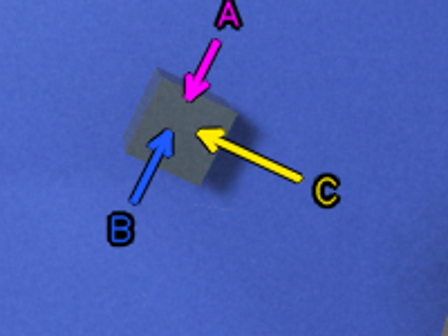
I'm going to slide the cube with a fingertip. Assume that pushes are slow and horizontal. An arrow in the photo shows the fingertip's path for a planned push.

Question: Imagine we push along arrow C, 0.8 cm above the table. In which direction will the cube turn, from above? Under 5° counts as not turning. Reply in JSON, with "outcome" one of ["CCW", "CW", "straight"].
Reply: {"outcome": "straight"}

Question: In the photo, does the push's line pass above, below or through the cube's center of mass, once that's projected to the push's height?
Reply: Through it

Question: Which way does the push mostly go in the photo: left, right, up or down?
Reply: left

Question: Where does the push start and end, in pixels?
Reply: From (298, 178) to (201, 133)
